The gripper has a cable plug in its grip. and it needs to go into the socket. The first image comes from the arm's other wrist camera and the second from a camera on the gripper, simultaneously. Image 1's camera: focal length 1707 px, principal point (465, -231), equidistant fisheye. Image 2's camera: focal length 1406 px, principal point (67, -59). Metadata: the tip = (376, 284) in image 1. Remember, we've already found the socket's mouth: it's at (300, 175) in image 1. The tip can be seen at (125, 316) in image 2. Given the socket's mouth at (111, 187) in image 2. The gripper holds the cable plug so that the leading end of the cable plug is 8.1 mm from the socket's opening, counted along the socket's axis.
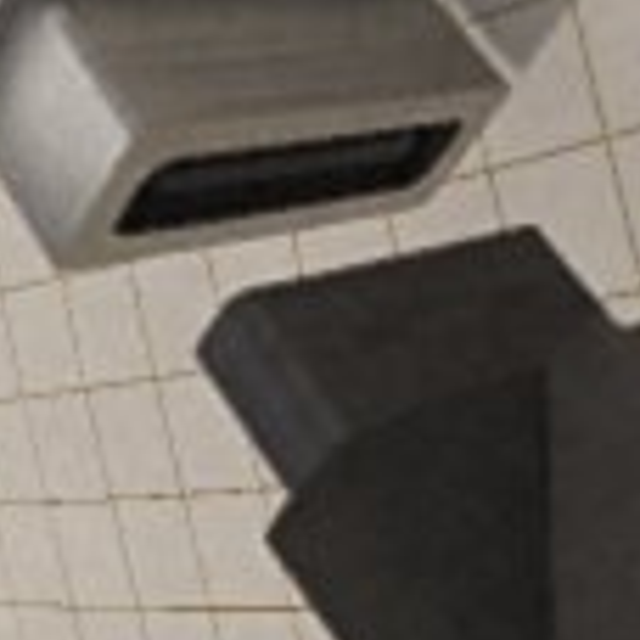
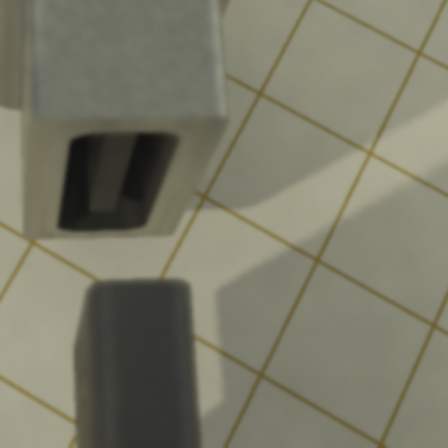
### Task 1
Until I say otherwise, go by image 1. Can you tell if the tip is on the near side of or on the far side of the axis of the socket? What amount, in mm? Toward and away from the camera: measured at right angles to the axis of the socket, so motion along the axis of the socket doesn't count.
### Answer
Near side, 0.9 mm
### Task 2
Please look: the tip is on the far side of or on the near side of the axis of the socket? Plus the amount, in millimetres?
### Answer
Near side, 0.9 mm
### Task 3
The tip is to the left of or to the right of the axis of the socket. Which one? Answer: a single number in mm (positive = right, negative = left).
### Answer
-0.3
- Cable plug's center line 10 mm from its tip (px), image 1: (488, 432)
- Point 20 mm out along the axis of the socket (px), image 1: (517, 461)
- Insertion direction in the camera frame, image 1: [-0.58, -0.62, 0.53]
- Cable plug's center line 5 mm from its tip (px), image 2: (129, 404)
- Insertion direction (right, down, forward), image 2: [-0.03, -0.91, 0.41]
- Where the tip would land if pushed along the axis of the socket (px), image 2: (119, 183)
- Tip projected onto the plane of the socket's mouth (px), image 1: (292, 172)
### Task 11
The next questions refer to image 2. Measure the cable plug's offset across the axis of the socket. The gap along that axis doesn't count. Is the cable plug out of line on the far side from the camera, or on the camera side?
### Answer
On the camera side, 0.8 mm.
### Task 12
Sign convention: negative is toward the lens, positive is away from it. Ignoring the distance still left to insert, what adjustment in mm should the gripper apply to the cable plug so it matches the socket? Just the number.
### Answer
0.8
